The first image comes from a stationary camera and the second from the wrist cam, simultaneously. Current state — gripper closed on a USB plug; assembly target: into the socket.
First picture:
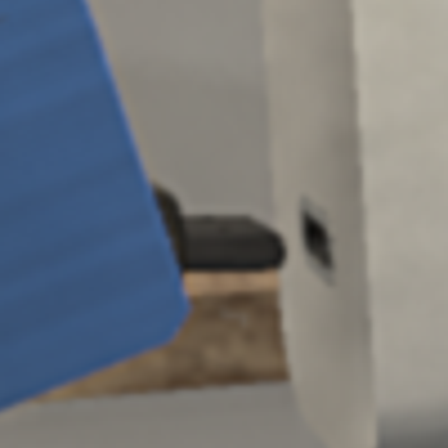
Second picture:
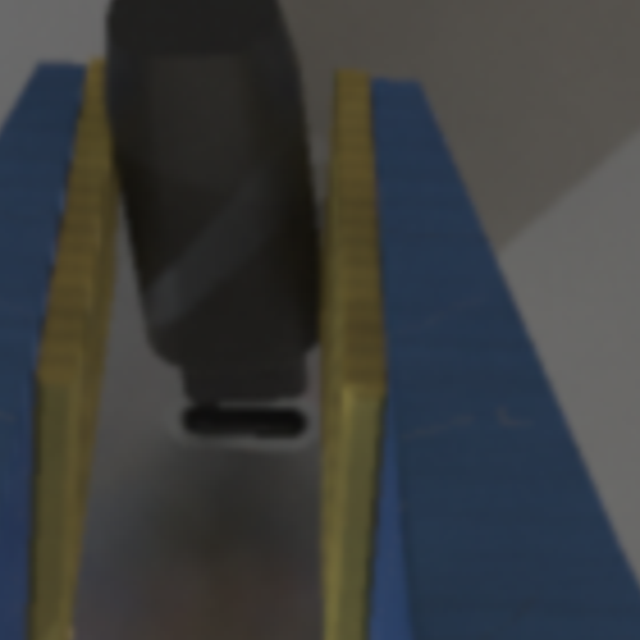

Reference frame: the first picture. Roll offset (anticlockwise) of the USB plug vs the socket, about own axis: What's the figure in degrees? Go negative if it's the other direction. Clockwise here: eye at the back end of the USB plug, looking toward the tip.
-1
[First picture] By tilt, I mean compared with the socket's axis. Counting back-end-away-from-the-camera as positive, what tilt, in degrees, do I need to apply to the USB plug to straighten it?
9 degrees
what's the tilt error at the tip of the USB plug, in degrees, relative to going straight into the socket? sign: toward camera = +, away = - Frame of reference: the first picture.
-9°
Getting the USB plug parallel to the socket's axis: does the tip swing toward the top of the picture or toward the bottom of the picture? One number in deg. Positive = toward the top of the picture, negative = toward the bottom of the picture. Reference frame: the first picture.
5
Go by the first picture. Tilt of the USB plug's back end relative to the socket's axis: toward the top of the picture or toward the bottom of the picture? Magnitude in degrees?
5 degrees up
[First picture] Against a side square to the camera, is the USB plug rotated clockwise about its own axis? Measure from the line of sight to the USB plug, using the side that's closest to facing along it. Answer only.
Yes
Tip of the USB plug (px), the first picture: (265,242)
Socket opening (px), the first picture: (316,239)
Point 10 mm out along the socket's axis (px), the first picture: (159,256)
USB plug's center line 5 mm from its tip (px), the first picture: (189,244)
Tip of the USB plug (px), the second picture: (246,388)
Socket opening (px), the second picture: (244,421)
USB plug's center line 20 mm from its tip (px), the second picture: (218,191)
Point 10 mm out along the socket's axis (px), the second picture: (251,314)
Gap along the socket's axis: 3 mm
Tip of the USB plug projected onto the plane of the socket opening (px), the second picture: (244,423)
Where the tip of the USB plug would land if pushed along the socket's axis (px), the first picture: (316,237)
